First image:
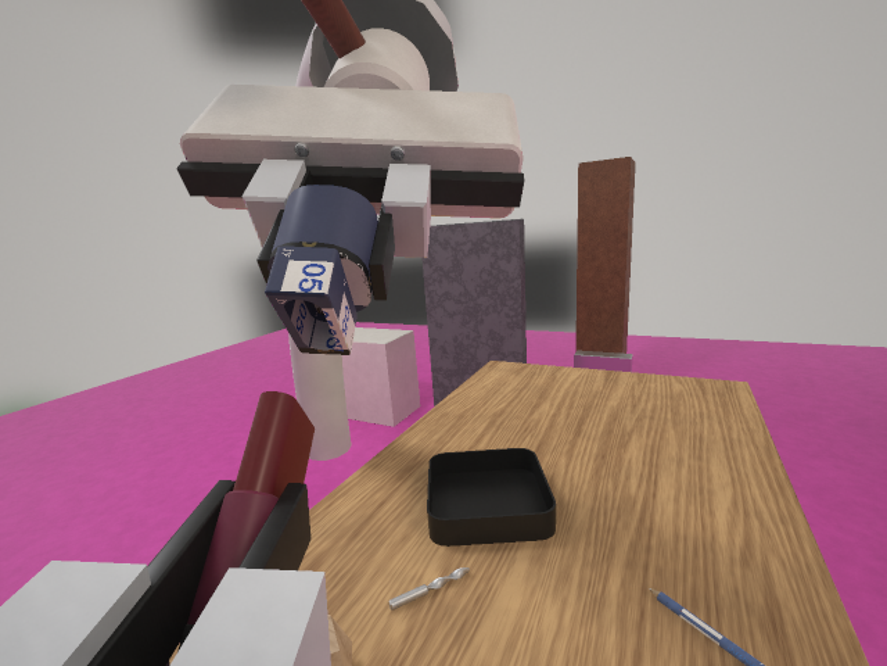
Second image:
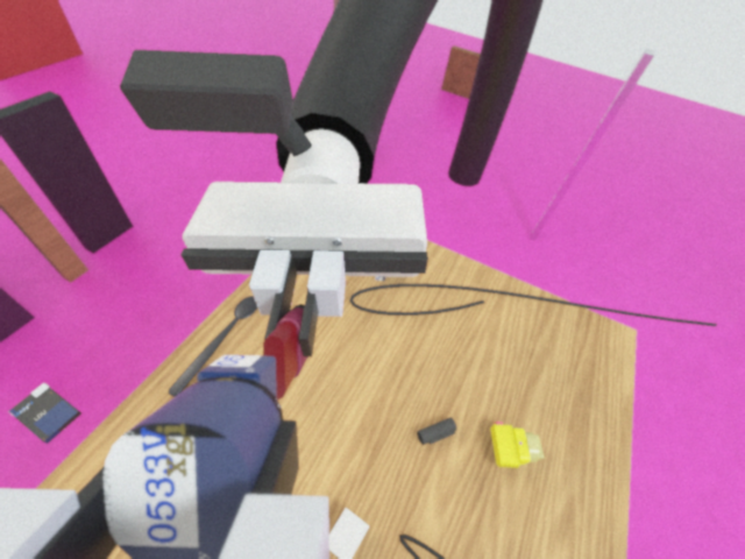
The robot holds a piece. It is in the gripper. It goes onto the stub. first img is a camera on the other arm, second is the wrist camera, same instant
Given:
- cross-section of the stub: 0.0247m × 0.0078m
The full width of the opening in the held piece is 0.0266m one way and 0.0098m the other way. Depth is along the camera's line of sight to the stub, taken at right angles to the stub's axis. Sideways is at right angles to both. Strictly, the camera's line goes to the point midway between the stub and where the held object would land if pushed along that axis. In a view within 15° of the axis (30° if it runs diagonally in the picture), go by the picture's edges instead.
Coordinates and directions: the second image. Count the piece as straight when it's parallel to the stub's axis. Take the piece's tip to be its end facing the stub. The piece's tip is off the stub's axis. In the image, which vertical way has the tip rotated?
Down
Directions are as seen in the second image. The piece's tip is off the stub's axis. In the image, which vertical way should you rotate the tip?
Up
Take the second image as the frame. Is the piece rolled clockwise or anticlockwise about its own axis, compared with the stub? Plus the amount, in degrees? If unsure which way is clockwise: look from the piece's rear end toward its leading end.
0 deg
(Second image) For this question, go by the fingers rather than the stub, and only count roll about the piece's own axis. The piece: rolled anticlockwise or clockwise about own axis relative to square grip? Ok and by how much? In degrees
0 deg
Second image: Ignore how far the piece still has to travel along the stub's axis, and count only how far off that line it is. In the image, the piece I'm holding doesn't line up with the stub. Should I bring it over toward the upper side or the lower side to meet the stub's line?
upper
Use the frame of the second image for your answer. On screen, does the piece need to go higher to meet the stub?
Yes
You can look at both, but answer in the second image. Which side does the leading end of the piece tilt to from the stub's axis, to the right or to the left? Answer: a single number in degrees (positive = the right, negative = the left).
0
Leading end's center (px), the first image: [312, 327]
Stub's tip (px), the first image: [289, 413]
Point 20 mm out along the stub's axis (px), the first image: [306, 342]
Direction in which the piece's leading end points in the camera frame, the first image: [-0.04, 0.88, -0.48]
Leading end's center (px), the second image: [250, 409]
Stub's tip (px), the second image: [274, 368]
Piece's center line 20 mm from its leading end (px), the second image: [220, 445]
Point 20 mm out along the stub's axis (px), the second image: [256, 393]
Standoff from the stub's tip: 26.3 mm
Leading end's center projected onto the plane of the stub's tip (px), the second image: [275, 373]
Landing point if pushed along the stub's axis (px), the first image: [291, 416]
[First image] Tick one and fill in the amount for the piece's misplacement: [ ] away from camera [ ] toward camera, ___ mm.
Away from camera, 1.9 mm
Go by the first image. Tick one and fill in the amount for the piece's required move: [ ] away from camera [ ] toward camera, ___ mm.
Toward camera, 1.9 mm
